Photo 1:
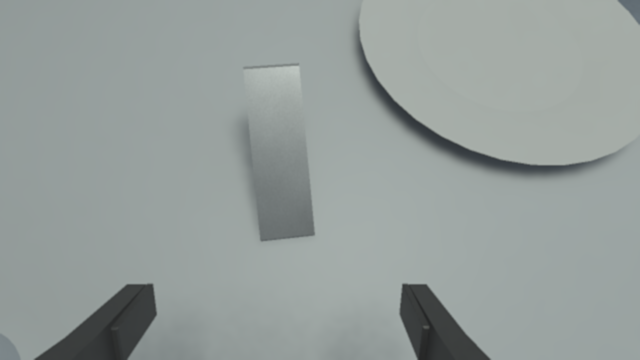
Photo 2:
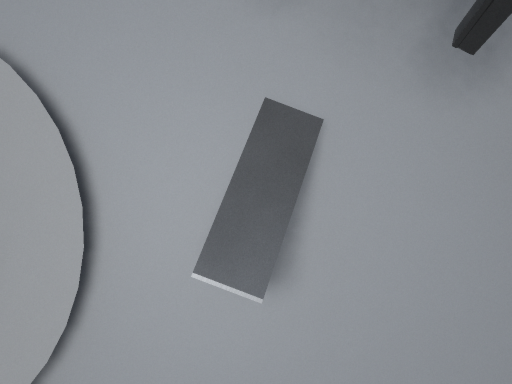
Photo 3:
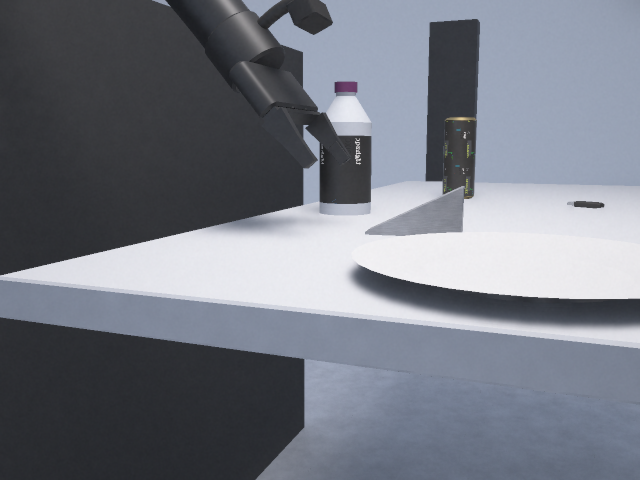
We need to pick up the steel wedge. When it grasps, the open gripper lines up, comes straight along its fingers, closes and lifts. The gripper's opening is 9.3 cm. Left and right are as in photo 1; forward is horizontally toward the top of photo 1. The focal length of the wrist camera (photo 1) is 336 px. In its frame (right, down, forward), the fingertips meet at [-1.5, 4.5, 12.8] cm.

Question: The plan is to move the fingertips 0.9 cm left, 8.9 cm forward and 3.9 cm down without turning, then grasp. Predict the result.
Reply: The fingers miss it, and close on air.

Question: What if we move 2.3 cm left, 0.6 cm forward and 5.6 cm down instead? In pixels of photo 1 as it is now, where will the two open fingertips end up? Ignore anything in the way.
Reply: [156, 297] and [330, 297]

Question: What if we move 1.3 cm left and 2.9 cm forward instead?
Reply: [137, 225] and [363, 226]

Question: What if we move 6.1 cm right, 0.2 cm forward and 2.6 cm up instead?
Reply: [321, 285] and [607, 285]

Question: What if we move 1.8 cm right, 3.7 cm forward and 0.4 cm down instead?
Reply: [218, 210] and [429, 211]
